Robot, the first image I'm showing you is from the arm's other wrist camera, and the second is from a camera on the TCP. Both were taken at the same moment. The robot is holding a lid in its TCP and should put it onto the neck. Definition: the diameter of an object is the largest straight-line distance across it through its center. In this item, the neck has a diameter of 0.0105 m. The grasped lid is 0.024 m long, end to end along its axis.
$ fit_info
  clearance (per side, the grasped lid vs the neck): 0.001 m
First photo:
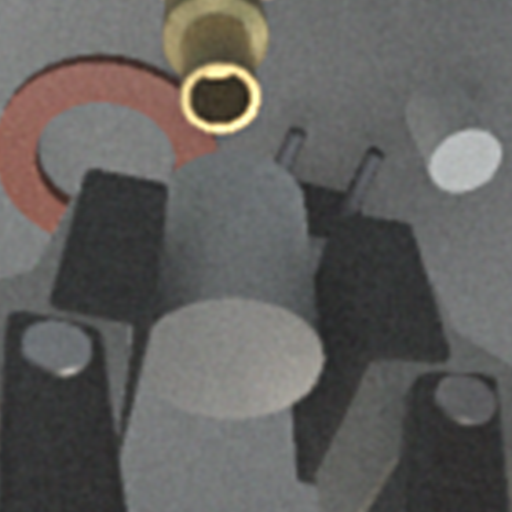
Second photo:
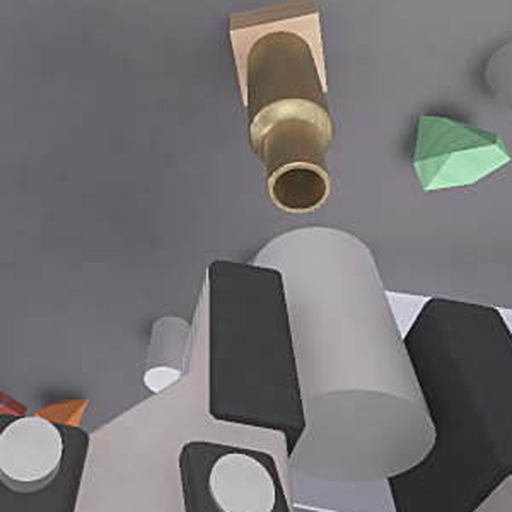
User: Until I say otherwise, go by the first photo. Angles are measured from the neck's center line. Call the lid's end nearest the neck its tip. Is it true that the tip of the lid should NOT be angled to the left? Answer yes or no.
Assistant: no
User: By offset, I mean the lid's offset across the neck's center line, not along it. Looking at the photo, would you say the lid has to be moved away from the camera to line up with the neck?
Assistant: No
